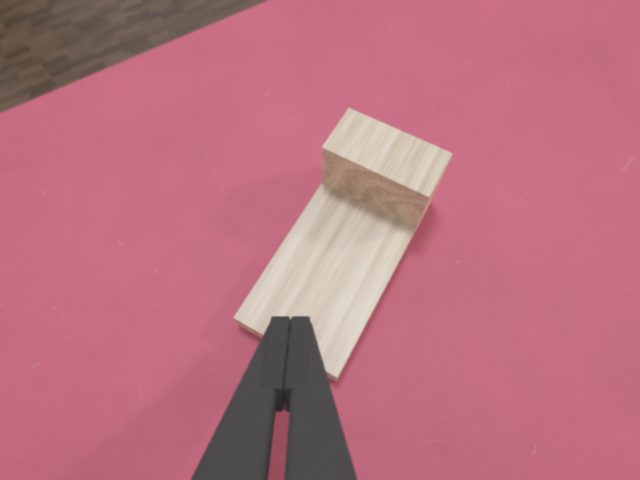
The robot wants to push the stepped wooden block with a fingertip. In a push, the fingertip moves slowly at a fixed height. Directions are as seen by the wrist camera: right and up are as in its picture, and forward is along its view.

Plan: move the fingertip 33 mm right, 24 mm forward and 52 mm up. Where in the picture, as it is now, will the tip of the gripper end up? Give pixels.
[376, 186]

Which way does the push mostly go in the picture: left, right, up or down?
up

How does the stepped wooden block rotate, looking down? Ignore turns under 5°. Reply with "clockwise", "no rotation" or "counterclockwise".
no rotation

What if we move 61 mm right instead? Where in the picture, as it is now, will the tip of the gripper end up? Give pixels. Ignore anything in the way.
[463, 326]

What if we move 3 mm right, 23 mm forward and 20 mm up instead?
[302, 265]

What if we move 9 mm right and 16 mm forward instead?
[315, 318]

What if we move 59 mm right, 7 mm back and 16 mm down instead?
[465, 378]
